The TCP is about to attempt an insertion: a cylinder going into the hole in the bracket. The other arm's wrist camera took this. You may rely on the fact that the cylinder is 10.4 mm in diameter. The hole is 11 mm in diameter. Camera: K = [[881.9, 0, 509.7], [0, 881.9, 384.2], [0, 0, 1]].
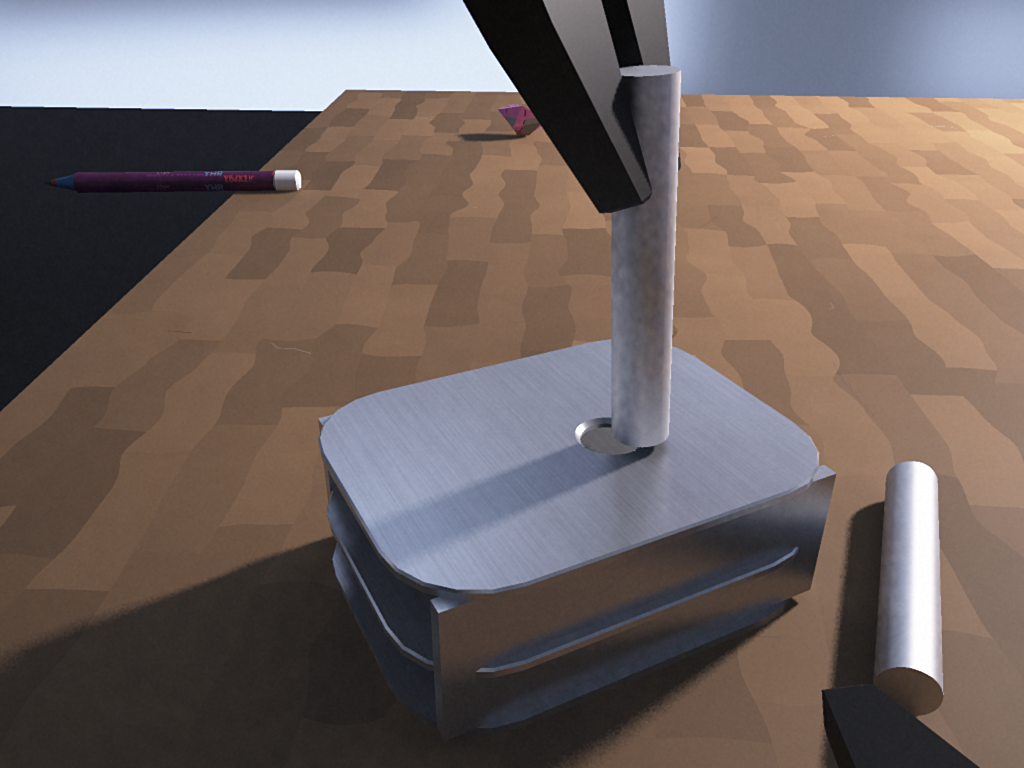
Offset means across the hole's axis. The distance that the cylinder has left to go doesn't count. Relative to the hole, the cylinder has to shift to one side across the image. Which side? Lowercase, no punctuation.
left

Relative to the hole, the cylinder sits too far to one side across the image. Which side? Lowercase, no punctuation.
right

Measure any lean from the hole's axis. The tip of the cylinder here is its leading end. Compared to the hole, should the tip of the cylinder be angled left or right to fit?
Left.
